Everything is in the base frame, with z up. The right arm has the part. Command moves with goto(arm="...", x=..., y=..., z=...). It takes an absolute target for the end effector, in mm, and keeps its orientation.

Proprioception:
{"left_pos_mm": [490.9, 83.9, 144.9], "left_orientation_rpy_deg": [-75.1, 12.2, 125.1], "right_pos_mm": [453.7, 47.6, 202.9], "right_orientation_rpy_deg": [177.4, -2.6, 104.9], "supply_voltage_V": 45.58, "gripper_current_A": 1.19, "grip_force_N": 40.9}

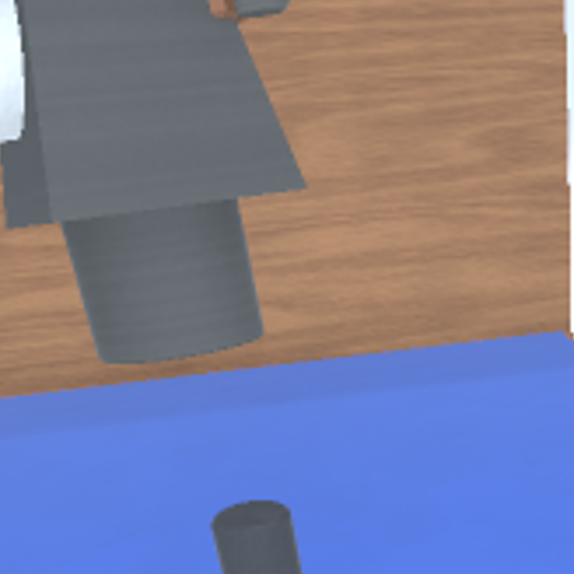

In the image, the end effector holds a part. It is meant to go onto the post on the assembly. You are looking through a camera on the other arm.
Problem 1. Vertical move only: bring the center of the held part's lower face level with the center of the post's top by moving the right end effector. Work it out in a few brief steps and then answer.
Now at [453.7, 47.6, 202.9]
Move by [0.0, 0.0, -20.1]
x: 453.7 + 0.0 = 453.7
y: 47.6 + 0.0 = 47.6
z: 202.9 - 20.1 = 182.8
=> goto(arm="right", x=453.7, y=47.6, z=182.8)
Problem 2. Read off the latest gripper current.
1.19 A
